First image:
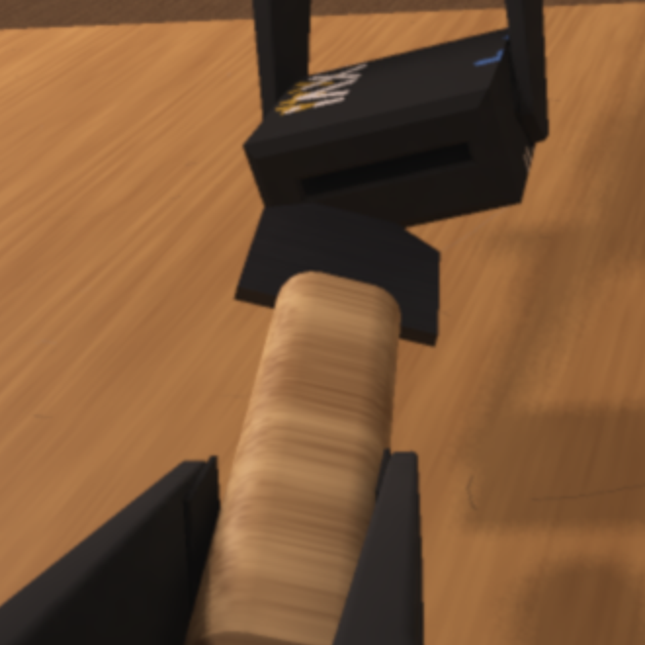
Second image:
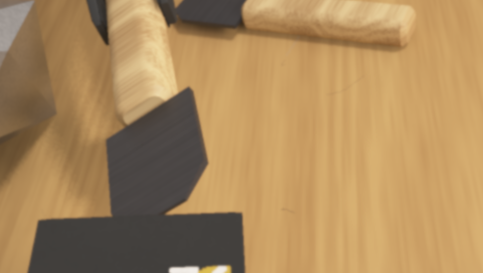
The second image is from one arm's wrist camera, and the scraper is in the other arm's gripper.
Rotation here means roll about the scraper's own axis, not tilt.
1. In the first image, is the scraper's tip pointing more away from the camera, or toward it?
away
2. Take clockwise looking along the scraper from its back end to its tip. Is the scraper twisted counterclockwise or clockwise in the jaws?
clockwise
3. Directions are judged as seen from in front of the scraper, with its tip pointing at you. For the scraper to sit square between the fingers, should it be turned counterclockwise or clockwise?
clockwise
